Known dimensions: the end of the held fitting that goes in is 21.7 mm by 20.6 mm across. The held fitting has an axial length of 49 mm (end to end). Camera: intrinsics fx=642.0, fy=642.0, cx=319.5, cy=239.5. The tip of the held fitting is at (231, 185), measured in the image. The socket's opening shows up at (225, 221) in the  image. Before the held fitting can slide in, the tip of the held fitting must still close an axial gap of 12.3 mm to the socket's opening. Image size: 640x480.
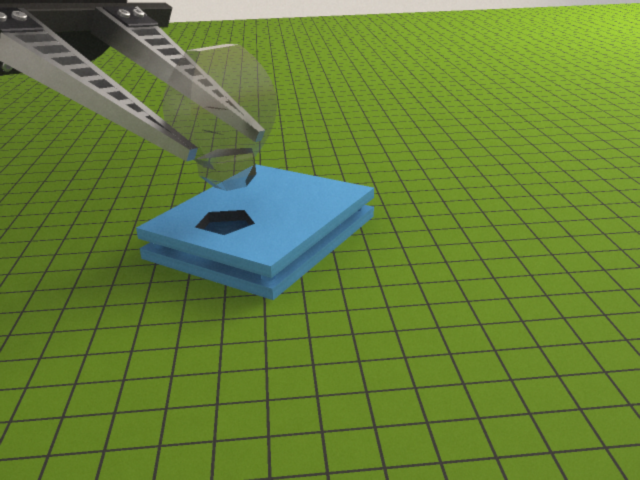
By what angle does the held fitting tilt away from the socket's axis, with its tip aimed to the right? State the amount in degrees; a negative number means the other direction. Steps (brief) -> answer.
Tip at (231, 185)
30 mm back along its center line: (221, 103)
If it were straight, that would be at (224, 105)
The difference has a component of 2.7 px to the left
At about 2.89 px/mm, that's 2.7 / 2.89 = 0.9 mm
Its tail end leans asin(0.9 / 30) = 2° that way, so its tip points to the right
Answer: 2

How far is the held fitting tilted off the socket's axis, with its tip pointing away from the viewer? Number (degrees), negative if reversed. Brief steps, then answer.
If it were straight, the held fitting would be seen about 68° from end-on
It's seen about 73° from end-on
Its tail end leans 73 - 68 = 5° away from the viewer, so its tip points toward the viewer
Answer: -5

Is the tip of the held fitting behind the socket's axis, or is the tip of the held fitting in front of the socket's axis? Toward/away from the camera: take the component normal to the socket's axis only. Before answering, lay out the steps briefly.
Tip at (231, 185), socket at (225, 221)
Gap along the axis ≈ 12.3 mm
Pushed straight in, it lands at (234, 215)
Its miss has a component of 4.8 px away from the viewer
Scale that way ≈ 1.12 px/mm
Offset = 4.8 / 1.12 = 4.3 mm
Answer: Behind

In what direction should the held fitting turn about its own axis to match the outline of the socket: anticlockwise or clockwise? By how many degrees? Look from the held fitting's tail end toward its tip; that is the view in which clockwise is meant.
13 deg anticlockwise

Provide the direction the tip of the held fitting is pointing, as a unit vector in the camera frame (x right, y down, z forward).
[0.07, 0.92, 0.39]
